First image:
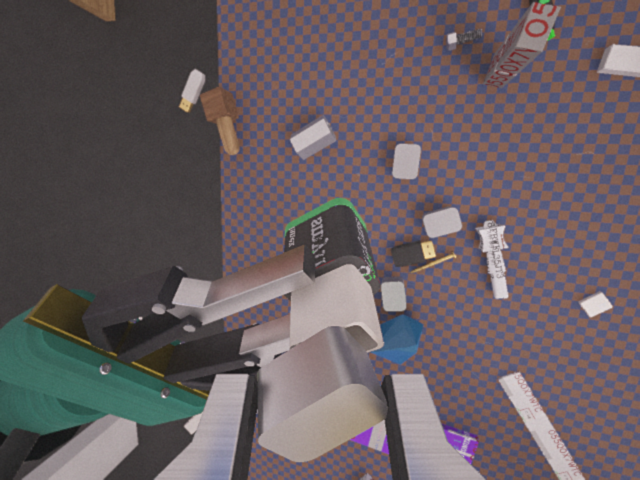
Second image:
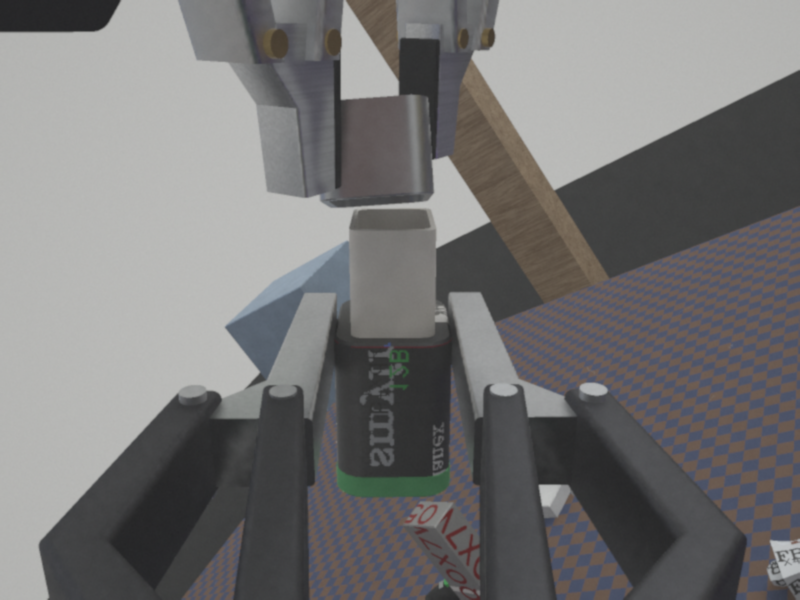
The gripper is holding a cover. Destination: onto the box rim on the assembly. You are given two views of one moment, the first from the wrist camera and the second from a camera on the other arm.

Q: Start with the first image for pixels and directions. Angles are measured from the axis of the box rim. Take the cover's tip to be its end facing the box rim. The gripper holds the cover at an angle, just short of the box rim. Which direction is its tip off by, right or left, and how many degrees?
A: Left, 9 degrees

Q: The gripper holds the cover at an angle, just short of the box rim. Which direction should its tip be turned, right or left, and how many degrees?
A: Right, 9 degrees

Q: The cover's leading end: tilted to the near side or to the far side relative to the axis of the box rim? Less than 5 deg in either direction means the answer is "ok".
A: far side

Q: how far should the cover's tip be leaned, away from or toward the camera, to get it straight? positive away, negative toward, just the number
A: -10°

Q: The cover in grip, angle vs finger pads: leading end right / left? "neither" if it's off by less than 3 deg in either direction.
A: left

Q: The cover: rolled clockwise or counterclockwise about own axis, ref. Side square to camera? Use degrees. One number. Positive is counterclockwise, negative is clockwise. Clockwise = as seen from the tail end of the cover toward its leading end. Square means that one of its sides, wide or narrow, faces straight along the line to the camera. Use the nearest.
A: 26

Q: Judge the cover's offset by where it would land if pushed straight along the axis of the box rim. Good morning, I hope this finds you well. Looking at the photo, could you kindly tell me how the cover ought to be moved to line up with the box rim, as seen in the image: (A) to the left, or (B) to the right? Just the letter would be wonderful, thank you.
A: B

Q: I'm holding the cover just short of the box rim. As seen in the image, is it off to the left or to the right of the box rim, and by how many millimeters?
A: To the left, 7.9 mm

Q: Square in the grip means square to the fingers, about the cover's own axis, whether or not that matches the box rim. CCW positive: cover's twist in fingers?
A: +33°

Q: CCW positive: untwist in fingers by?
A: -33°

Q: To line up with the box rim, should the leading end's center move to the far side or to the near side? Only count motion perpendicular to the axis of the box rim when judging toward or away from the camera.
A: near side

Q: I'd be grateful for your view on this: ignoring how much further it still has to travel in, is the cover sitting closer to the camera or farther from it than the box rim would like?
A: farther
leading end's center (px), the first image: [313, 364]
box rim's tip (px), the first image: [336, 347]
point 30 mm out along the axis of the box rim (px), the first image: [346, 454]
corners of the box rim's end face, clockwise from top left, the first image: [286, 347], [361, 319], [386, 346], [316, 369]
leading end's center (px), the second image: [378, 201]
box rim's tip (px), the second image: [392, 218]
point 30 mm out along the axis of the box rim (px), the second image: [392, 83]
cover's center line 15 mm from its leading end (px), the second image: [373, 132]
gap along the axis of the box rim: 5.2 mm
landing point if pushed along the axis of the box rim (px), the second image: [378, 224]
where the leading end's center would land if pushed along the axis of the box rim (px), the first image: [313, 349]
